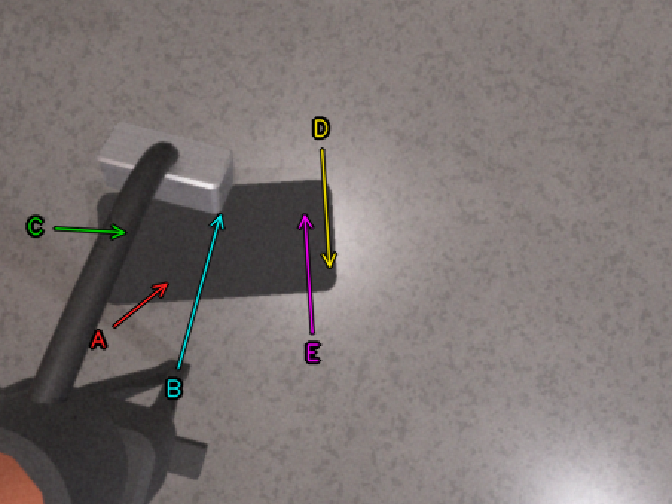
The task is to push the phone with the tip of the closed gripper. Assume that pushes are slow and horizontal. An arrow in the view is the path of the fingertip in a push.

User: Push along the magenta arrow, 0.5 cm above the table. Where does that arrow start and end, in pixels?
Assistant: From (312, 332) to (304, 215)

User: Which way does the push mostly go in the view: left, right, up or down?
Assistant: up

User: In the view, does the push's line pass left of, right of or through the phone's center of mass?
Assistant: Right of it

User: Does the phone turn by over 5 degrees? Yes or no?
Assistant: Yes
